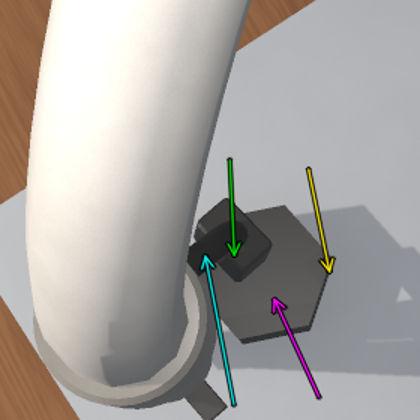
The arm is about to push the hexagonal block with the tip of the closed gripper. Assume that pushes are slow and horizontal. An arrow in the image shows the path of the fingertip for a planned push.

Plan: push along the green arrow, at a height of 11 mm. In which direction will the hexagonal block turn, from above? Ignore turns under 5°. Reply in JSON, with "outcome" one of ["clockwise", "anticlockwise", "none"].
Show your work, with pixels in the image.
The push goes from (229, 159) to (234, 255).
In the image, it goes mostly down.
The center of mass is at (263, 275).
The push's line passes left of the center of mass.
Pushing down, left of the center of mass, turns it counterclockwise.
Answer: {"outcome": "anticlockwise"}
